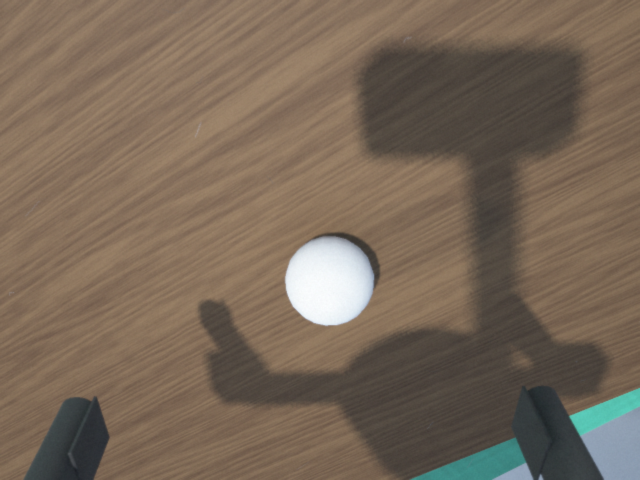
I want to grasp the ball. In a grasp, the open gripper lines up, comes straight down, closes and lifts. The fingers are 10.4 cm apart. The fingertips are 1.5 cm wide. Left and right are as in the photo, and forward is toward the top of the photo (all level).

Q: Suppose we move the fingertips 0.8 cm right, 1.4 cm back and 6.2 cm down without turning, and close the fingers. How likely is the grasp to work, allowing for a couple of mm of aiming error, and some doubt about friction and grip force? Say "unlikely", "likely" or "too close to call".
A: too close to call
